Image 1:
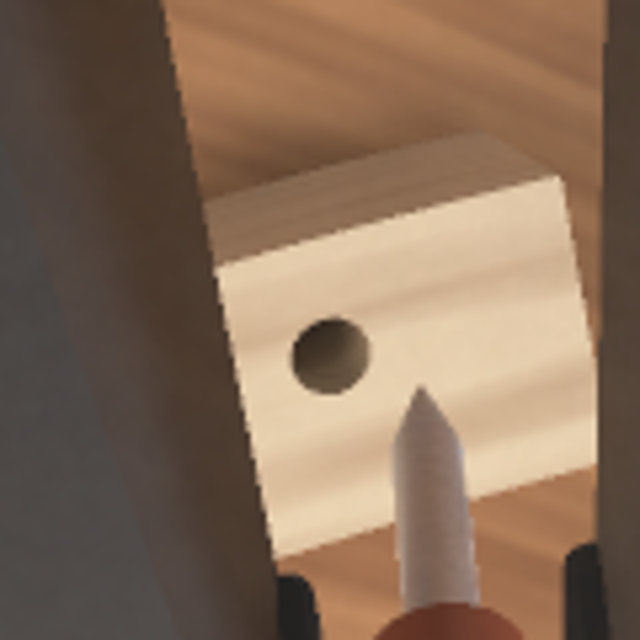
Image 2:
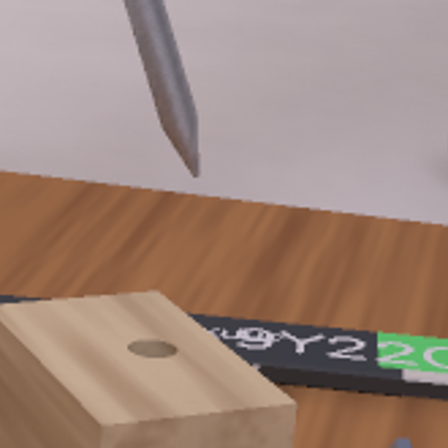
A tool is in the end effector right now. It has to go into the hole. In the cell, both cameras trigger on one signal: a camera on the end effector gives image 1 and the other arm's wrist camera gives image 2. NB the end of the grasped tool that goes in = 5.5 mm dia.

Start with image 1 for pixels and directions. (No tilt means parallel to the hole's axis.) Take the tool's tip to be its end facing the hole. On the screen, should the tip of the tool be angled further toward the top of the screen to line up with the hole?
No

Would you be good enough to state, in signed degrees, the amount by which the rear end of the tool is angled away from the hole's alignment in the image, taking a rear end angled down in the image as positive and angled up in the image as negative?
+18°

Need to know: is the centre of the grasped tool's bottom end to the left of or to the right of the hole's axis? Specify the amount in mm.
right, 1.7 mm

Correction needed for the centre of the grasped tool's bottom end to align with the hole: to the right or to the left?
left

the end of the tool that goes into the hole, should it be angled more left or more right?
left

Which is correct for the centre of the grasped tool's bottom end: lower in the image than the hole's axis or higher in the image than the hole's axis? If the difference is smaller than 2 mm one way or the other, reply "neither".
higher
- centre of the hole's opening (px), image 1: [331, 356]
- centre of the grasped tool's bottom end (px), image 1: [421, 390]
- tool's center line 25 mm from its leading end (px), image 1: [439, 591]
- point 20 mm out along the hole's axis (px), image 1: [382, 418]
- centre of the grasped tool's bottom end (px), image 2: [196, 176]
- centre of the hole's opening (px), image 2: [152, 348]
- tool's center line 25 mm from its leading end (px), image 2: [146, 9]
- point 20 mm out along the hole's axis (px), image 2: [161, 219]
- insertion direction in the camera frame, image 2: [-0.05, 0.96, 0.29]
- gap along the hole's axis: 26.9 mm
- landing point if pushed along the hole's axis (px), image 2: [183, 352]
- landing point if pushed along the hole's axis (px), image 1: [346, 309]

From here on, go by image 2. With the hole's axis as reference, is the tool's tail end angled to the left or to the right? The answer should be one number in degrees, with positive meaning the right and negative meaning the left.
-21

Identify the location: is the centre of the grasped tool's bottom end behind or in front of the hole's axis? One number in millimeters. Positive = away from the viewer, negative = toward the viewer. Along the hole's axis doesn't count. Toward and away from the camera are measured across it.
-0.4
